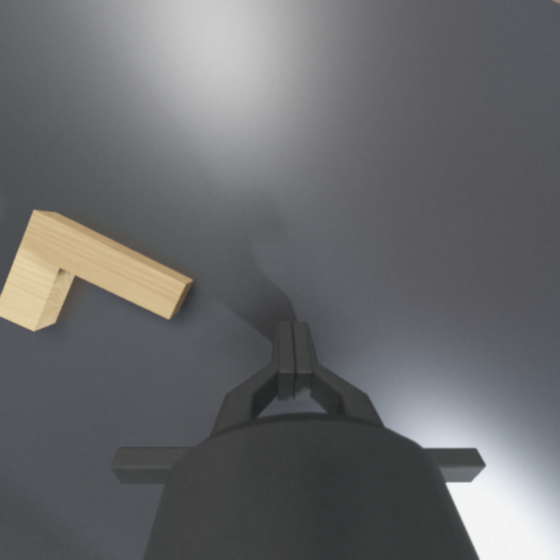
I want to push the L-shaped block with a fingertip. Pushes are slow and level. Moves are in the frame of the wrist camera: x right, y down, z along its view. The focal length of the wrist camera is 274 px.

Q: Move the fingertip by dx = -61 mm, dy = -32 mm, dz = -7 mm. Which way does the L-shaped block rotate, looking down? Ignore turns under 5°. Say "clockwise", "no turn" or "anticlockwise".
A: anticlockwise
